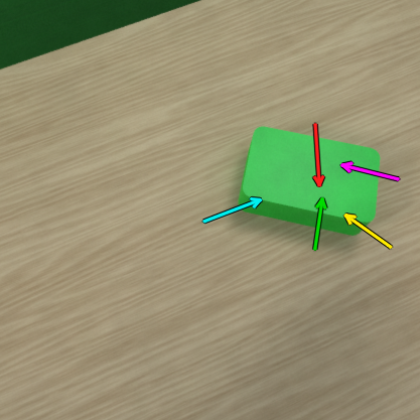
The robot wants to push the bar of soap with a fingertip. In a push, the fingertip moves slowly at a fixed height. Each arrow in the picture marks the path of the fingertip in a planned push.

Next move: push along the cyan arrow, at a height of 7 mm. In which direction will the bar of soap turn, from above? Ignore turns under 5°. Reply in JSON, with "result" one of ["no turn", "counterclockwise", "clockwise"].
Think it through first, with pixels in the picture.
The push goes from (204, 221) to (260, 199).
In the picture, it goes mostly right.
The center of mass is at (307, 180). Projected to the push's height, it's at (305, 184).
The push's line passes through the center of mass.
Pushing right, through the center of mass, slides it with almost no turn.
Answer: {"result": "no turn"}
